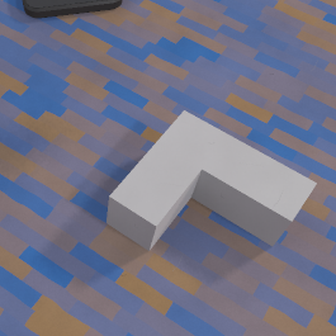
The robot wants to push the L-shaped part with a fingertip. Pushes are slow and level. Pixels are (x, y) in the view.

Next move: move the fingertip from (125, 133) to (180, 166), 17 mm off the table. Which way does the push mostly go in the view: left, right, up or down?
right

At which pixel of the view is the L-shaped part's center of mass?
(201, 184)

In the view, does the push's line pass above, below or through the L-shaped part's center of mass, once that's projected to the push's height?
Through it

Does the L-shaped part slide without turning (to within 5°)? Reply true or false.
true
